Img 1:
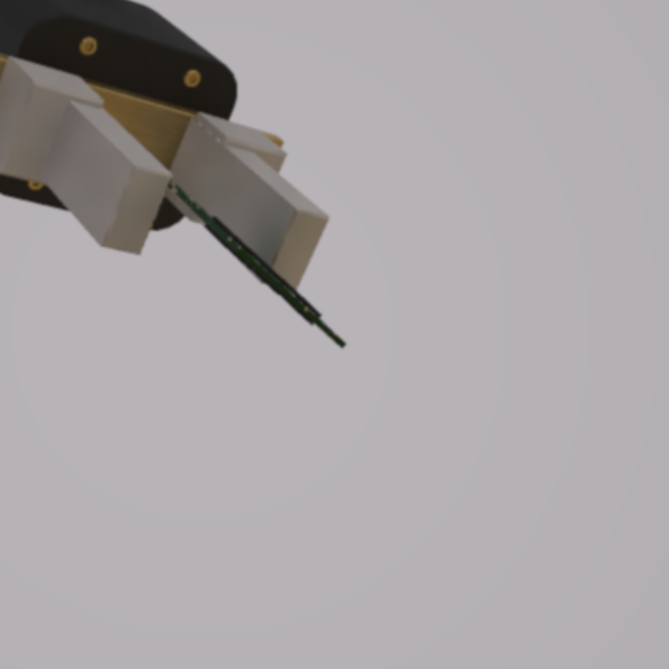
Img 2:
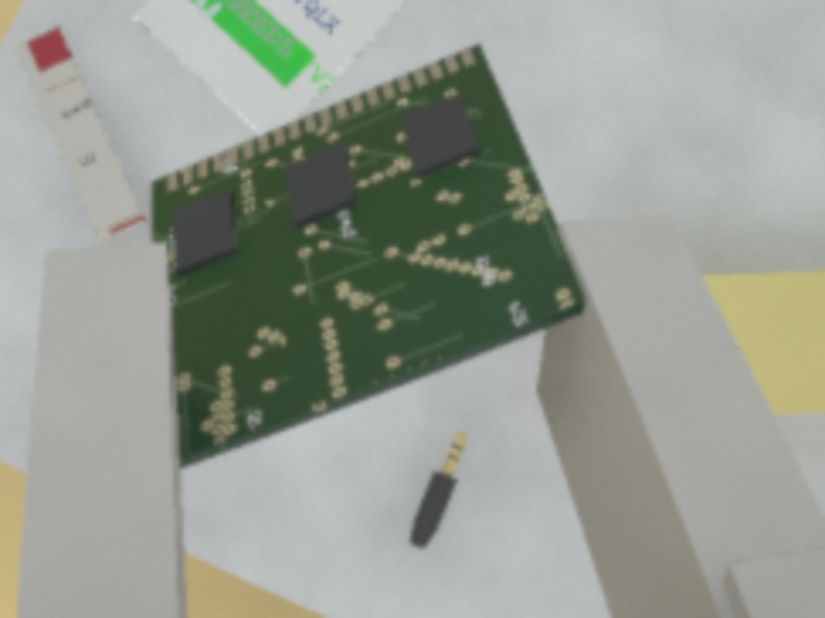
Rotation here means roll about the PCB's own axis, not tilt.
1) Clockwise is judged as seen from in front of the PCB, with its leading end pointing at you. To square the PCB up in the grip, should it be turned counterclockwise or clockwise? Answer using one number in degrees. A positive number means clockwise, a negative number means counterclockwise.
-24
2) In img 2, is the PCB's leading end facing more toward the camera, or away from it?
Away
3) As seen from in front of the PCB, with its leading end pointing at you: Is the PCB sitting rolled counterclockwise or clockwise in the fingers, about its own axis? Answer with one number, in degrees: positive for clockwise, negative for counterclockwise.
24
